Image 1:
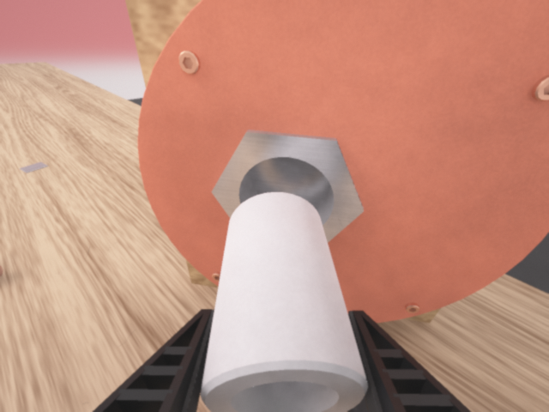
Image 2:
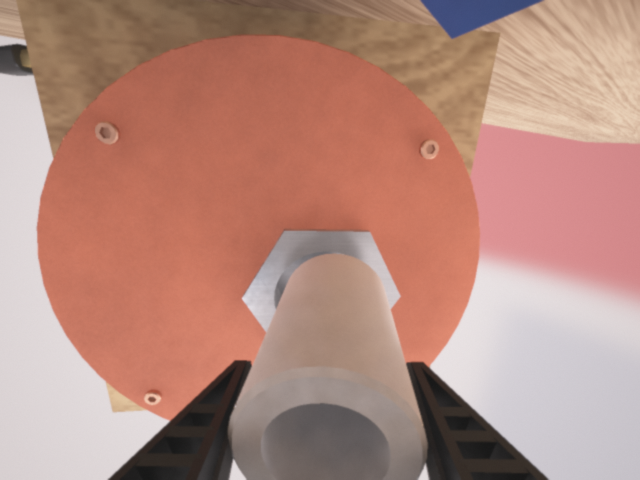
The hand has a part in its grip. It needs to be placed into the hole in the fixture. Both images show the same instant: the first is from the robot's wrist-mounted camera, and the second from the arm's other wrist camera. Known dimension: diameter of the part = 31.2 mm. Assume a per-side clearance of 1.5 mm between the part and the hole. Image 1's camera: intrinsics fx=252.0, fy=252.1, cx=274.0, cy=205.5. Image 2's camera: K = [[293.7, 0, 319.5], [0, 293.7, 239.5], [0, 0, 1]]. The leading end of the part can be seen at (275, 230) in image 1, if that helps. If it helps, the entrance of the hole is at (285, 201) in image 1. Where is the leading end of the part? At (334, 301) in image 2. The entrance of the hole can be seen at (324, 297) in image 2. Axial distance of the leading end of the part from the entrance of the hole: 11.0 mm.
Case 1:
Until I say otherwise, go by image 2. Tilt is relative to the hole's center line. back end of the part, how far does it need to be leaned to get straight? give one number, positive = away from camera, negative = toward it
+4°
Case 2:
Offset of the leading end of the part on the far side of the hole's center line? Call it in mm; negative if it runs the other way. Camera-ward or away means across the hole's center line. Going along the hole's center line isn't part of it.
-4.2
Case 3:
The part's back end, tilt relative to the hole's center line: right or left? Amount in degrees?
Left, 10 degrees
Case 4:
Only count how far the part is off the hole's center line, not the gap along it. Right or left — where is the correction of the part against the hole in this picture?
Left
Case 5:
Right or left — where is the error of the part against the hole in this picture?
Right
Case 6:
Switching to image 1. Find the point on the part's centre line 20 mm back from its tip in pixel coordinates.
(278, 280)
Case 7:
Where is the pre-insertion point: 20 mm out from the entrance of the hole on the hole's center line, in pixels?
(276, 238)
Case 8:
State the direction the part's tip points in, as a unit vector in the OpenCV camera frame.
[-0.04, -0.60, 0.80]
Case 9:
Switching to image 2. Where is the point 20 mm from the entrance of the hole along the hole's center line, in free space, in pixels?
(332, 333)
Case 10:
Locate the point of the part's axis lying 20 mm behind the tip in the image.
(332, 342)
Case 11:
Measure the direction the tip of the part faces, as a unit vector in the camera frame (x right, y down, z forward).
[0.08, -0.30, 0.95]
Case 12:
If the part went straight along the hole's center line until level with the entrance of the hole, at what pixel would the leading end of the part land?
(329, 284)
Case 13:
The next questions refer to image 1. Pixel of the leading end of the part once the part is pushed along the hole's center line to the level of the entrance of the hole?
(279, 211)
